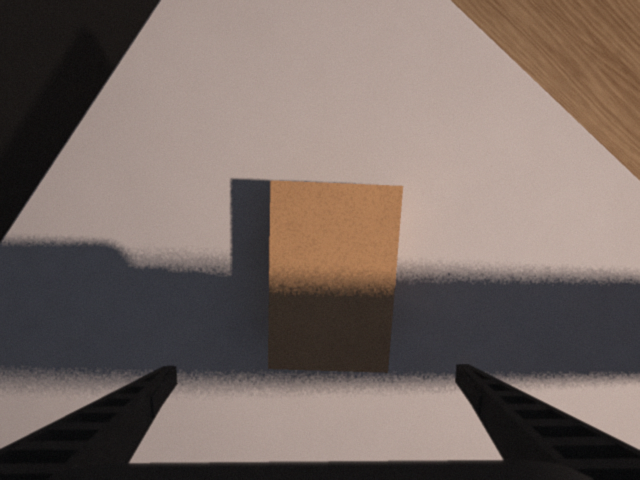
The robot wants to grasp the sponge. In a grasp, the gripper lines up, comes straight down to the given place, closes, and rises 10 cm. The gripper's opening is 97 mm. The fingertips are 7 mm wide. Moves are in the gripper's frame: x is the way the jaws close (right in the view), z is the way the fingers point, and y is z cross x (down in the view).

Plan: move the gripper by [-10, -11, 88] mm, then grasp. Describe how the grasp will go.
A finger hits the sponge on the way in.

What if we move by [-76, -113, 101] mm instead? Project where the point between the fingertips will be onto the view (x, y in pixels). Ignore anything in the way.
[187, 101]

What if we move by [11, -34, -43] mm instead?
[370, 341]
